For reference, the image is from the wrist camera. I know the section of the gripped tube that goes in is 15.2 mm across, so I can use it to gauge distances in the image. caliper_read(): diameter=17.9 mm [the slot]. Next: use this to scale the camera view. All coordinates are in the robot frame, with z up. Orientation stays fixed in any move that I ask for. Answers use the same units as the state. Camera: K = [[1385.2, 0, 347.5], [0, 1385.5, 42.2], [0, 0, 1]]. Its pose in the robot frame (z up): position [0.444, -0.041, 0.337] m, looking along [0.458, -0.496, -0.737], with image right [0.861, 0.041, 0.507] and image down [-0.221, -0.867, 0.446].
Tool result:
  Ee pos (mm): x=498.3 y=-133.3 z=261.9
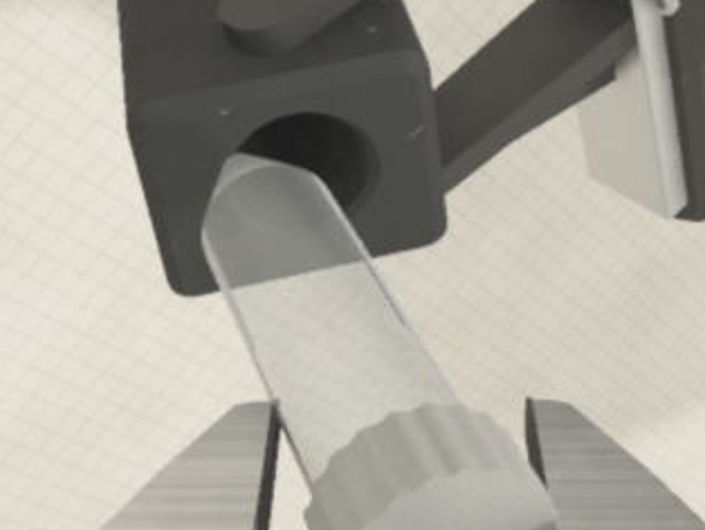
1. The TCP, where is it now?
x=498.3 y=-133.3 z=261.9

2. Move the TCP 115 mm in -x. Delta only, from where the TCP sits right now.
x=-115.0 y=0.0 z=0.0

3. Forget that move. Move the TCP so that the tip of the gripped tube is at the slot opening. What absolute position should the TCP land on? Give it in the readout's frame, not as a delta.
x=508.1 y=-138.9 z=259.9
